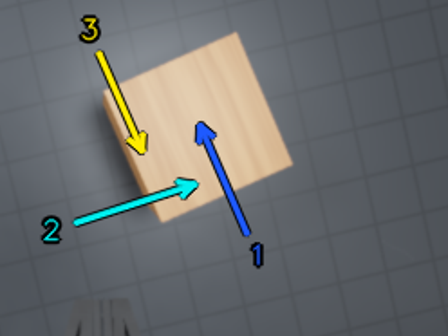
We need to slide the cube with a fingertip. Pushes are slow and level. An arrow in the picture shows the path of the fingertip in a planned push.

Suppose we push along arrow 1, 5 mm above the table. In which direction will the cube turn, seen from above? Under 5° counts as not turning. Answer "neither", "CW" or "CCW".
CCW
